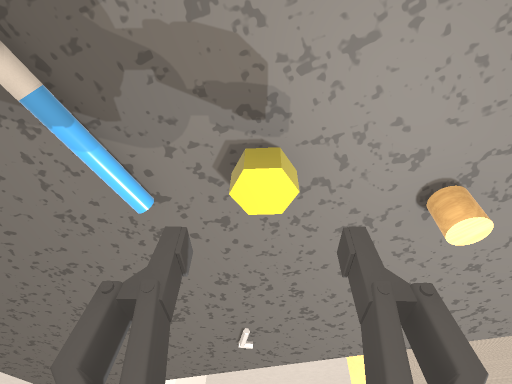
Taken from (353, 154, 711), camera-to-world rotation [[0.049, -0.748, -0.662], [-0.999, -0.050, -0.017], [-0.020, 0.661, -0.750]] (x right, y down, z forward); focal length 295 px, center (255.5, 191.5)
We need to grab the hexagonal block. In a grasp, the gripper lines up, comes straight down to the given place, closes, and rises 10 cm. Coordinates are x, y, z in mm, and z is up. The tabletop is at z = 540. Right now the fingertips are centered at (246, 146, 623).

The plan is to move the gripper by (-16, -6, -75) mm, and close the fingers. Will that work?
Yes

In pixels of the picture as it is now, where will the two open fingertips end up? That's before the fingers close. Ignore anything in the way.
(221, 170) and (321, 169)

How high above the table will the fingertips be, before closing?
8 mm

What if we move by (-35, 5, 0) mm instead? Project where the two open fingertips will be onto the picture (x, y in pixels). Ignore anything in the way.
(187, 279) and (314, 280)

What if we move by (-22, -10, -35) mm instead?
(221, 218) and (336, 218)
